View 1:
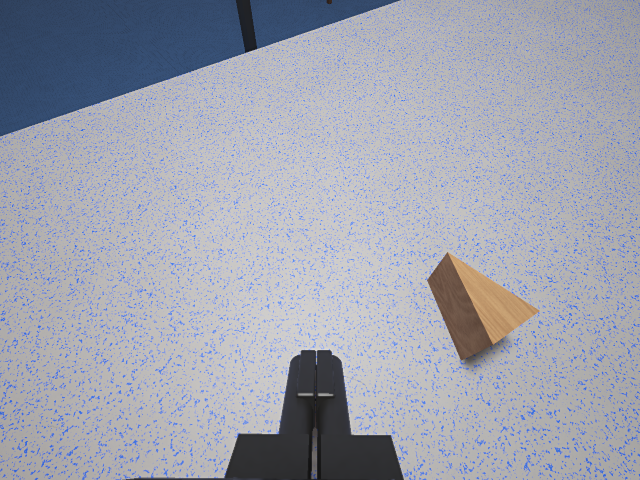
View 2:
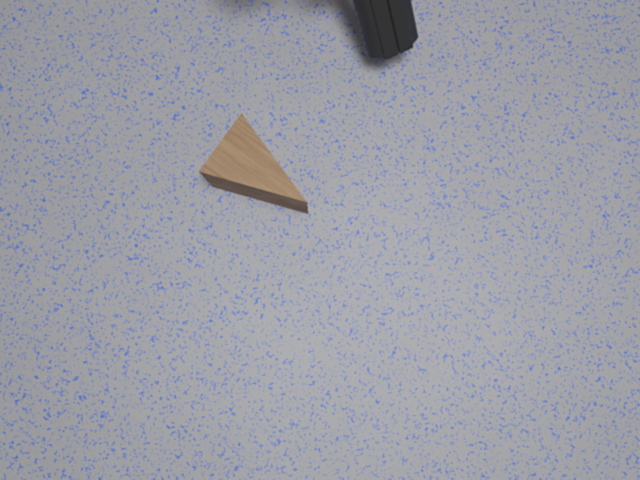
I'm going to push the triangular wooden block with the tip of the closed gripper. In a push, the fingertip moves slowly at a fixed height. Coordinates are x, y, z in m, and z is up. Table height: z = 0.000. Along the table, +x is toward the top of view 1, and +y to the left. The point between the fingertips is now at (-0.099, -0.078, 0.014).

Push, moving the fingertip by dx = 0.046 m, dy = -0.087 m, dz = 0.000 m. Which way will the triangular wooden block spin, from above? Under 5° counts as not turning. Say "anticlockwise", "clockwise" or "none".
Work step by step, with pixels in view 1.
The push goes from (316, 364) to (470, 278).
In view 1, it goes mostly right.
The center of mass is at (475, 311).
The push's line passes above the center of mass.
Pushing right, above the center of mass, turns it clockwise.
Answer: clockwise
